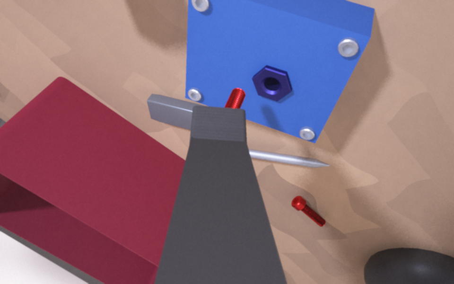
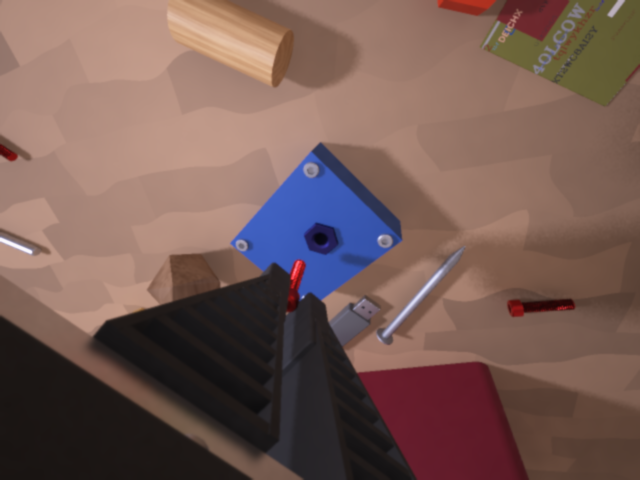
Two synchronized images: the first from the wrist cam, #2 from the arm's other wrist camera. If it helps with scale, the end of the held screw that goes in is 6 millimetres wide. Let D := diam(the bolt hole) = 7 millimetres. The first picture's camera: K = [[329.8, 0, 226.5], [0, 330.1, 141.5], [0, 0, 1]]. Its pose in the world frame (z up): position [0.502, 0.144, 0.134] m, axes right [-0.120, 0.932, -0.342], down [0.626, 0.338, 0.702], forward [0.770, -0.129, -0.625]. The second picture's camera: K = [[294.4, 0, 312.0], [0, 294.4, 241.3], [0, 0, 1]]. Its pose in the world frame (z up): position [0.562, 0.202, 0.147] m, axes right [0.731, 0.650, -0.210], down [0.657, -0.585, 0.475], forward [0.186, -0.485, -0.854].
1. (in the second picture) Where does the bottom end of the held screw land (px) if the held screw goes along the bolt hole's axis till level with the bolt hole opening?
[305, 252]
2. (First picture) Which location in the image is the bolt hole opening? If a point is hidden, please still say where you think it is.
[271, 85]
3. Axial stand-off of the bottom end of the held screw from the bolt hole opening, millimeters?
11.5 mm
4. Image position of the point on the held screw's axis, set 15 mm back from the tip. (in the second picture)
[293, 283]
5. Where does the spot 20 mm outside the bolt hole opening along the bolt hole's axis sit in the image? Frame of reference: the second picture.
[311, 262]
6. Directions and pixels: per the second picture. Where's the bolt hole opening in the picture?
[320, 240]
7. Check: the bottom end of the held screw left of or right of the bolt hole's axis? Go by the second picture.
left
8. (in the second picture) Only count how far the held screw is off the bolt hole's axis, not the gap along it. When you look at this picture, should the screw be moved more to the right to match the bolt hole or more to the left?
right
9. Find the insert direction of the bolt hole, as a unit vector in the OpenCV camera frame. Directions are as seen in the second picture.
[0.21, -0.48, 0.85]
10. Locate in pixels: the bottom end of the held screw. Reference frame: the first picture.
[238, 93]
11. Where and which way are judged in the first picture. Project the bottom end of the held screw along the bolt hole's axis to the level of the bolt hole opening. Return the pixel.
[247, 76]
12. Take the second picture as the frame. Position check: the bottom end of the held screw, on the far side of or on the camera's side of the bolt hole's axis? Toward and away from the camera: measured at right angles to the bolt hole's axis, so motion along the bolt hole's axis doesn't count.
far side
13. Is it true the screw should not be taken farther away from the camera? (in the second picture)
Yes
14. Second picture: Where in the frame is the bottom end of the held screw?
[299, 264]
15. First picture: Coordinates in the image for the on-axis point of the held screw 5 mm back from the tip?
[235, 101]
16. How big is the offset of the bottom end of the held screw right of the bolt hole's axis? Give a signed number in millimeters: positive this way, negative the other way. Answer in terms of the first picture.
-10.7
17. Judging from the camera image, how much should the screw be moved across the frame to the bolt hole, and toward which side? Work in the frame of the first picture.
10.7 mm toward the right
